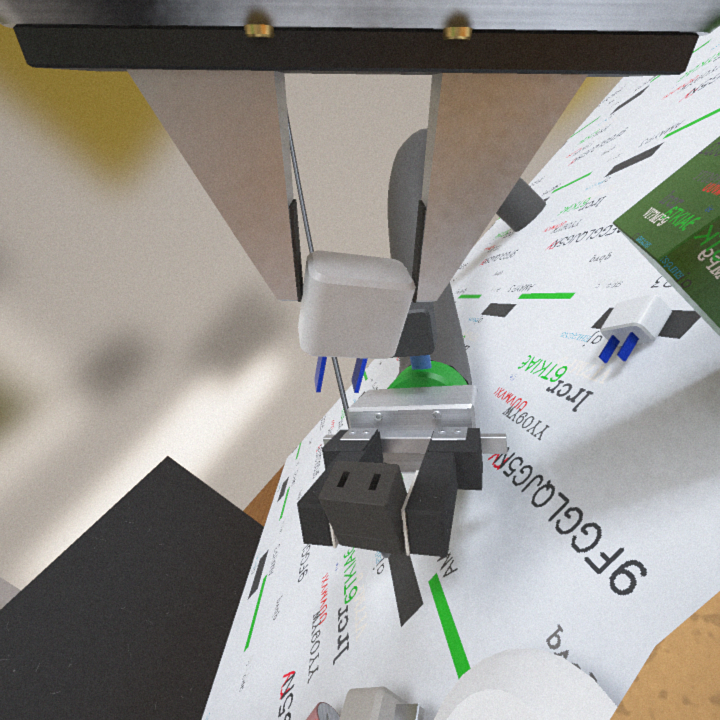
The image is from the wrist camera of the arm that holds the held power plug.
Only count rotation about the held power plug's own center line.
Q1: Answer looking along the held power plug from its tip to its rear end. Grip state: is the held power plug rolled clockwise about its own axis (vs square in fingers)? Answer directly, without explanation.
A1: yes

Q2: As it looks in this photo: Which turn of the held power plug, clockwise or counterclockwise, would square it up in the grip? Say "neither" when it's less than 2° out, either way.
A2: clockwise

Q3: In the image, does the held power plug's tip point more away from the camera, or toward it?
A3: away

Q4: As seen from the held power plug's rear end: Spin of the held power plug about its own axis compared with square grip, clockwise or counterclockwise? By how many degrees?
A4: 10° counterclockwise

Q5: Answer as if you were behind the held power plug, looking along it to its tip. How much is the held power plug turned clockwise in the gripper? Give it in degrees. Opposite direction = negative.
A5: -10
